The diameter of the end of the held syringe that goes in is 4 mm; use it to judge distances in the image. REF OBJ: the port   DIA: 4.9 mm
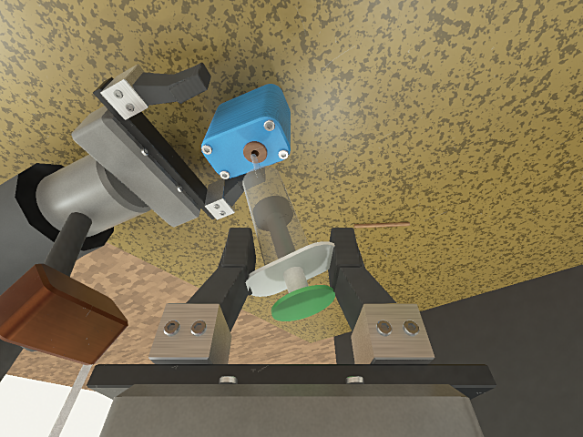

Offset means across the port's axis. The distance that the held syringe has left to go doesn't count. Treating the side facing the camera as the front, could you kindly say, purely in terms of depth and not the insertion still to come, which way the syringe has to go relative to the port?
Toward the back

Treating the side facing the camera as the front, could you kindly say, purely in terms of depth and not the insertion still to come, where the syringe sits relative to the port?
In front of it

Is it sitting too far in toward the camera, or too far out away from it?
Too far in toward the camera

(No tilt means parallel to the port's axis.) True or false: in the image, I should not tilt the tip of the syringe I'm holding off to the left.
True

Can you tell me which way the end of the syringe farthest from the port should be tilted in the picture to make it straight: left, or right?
Left
